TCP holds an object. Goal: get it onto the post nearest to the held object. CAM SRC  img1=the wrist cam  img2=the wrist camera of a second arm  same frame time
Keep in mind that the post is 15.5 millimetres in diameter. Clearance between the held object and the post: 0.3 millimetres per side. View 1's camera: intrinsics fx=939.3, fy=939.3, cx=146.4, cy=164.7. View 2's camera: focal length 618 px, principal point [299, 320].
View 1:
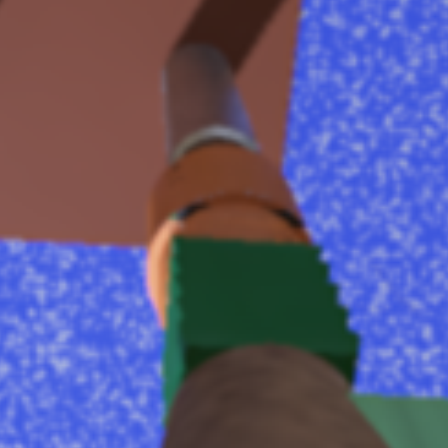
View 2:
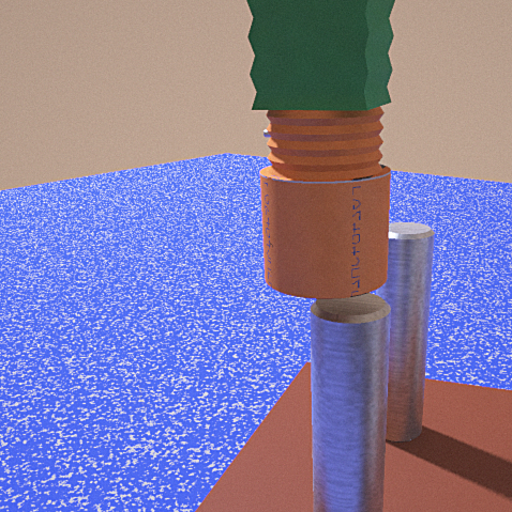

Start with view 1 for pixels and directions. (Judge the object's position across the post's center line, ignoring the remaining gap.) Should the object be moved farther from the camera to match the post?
No
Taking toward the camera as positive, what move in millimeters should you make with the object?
4.7 mm
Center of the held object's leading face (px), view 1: [221, 215]
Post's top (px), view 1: [216, 176]
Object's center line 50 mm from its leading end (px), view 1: [256, 399]
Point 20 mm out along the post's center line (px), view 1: [227, 226]
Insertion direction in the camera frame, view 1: [0.00, -0.33, 0.94]
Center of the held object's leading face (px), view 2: [325, 278]
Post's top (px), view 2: [350, 302]
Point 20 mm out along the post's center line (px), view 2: [351, 198]
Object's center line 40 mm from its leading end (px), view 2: [324, 48]
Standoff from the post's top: 4.7 mm
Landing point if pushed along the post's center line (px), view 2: [325, 301]
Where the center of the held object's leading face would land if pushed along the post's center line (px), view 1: [218, 204]
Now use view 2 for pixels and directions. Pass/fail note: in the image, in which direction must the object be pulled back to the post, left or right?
Right
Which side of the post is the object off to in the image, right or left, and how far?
Left, 4.7 mm
